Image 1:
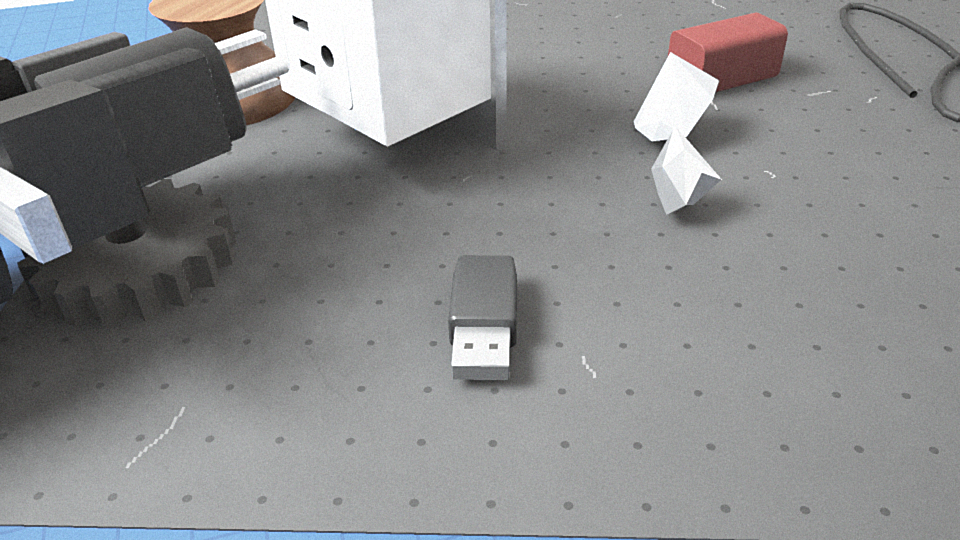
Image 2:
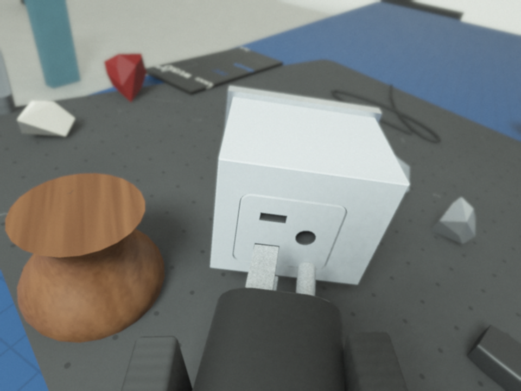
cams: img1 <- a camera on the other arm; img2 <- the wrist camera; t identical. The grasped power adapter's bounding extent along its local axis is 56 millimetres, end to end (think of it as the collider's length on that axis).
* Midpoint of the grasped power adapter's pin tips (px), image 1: (276, 60)
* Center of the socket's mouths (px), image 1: (314, 50)
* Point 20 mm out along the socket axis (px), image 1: (252, 73)
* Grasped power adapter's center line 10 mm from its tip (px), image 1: (242, 72)
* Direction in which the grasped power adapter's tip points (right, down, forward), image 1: [0.79, -0.44, 0.43]
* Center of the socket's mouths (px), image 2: (286, 235)
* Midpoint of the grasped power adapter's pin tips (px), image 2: (285, 263)
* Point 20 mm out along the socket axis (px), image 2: (288, 291)
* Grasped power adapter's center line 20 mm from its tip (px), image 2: (277, 333)
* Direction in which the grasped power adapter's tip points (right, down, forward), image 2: [0.15, -0.65, 0.75]
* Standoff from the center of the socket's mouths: 12 mm
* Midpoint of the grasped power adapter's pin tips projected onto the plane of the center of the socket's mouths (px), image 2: (284, 233)
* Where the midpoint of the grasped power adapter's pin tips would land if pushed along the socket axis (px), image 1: (312, 47)
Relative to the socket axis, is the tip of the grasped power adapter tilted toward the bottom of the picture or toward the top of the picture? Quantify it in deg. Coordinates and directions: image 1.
0.3 deg up
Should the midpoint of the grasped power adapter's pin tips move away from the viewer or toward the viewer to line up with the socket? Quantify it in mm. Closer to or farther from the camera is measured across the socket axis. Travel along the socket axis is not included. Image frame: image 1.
0 mm
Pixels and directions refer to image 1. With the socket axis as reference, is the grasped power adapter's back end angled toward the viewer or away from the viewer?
Away
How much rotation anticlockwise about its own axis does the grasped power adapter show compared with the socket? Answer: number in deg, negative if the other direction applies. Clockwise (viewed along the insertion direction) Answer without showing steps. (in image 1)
9.0
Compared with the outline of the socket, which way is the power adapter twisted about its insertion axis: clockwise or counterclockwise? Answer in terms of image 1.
It's twisted counterclockwise.
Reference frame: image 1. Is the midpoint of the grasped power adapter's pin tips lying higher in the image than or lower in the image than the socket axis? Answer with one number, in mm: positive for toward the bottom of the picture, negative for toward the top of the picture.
-1
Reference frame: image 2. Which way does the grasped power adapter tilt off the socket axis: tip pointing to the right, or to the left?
Right
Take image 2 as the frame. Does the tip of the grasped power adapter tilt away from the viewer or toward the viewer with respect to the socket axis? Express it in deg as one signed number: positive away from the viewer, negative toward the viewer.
-2.0
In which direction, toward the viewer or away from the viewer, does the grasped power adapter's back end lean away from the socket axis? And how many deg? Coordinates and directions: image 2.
2.0 deg away
